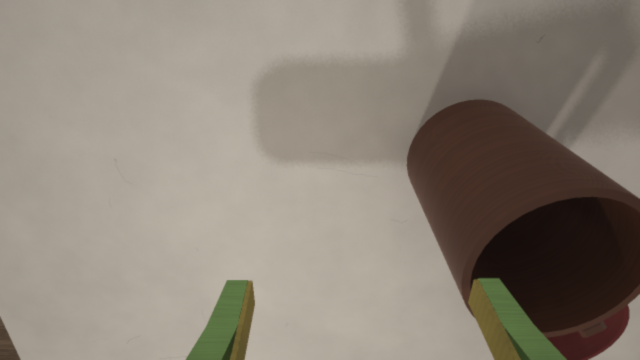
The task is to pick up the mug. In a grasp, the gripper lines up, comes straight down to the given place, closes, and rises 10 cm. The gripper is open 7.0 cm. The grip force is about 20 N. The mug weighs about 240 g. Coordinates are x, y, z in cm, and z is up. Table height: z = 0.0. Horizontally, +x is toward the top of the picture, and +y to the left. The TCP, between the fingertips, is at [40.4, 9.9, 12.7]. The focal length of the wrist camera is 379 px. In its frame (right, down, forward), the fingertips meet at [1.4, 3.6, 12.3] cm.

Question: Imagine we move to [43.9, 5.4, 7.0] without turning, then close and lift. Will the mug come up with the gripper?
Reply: No.

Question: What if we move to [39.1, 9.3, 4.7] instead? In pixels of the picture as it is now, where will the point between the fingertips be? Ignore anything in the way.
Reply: [356, 198]
